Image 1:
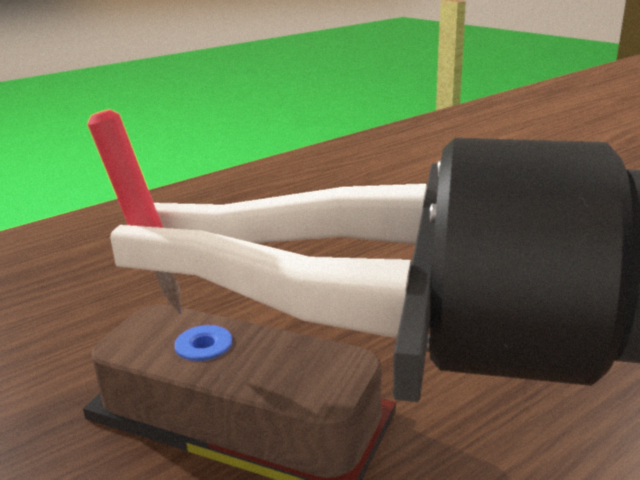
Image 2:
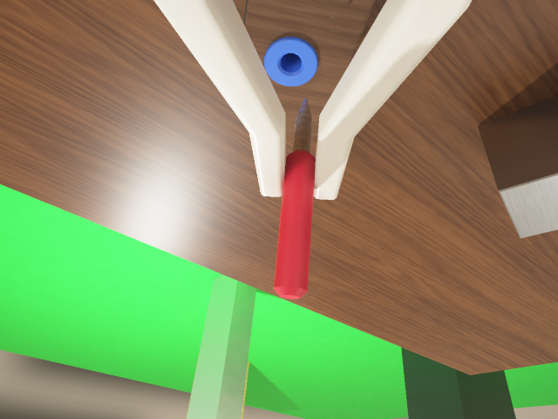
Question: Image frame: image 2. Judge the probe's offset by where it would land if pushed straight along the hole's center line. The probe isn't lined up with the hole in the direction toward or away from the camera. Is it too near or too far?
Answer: Too far
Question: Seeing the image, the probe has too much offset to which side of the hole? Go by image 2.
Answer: The right
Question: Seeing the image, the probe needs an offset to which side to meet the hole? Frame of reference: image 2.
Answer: The left
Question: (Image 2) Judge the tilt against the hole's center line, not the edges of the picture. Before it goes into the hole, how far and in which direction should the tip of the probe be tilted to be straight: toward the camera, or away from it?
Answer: 14° away from the camera
